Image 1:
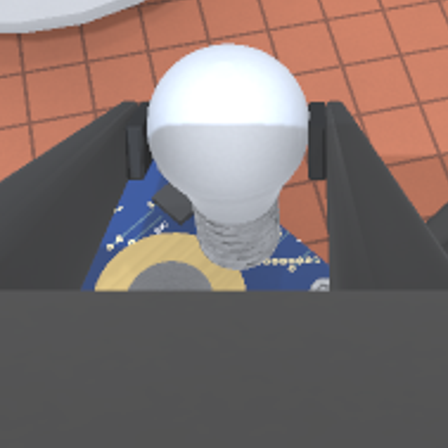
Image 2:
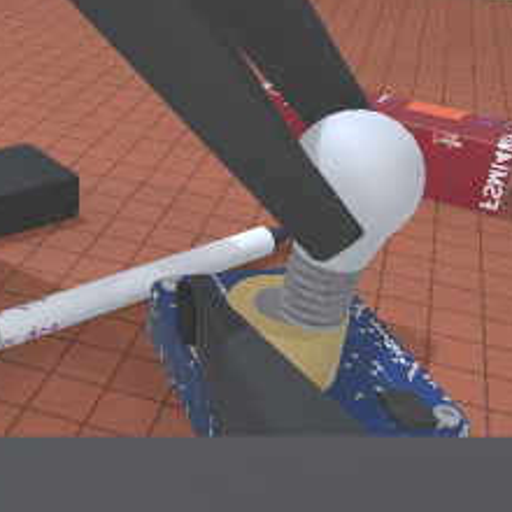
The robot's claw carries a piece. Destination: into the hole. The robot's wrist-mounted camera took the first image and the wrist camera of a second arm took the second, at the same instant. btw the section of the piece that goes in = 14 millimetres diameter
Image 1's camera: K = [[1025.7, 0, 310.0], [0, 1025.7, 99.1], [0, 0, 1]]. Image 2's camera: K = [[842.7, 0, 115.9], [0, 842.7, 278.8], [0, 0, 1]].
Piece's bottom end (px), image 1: [239, 236]
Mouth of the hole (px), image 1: [169, 300]
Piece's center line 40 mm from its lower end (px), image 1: [223, 74]
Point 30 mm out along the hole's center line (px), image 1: [154, 211]
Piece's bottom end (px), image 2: [309, 312]
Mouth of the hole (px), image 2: [288, 305]
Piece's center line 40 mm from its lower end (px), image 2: [373, 119]
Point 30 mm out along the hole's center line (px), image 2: [312, 175]
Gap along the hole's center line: 7.3 mm
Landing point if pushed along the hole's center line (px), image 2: [303, 343]
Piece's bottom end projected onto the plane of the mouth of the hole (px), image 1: [240, 256]

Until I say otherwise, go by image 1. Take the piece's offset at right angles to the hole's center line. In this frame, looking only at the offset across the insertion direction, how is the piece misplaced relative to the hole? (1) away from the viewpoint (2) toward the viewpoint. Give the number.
1

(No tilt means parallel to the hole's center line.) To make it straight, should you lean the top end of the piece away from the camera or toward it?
toward

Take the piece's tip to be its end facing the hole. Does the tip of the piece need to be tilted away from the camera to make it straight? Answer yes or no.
yes

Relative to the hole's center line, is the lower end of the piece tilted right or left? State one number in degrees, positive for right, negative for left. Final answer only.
1

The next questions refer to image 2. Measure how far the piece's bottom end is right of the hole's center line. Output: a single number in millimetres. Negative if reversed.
4.5

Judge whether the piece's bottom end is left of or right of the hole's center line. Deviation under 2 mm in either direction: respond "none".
Right

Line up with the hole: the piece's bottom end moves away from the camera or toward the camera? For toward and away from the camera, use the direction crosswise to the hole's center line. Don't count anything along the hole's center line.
Away

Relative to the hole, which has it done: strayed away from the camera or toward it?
toward
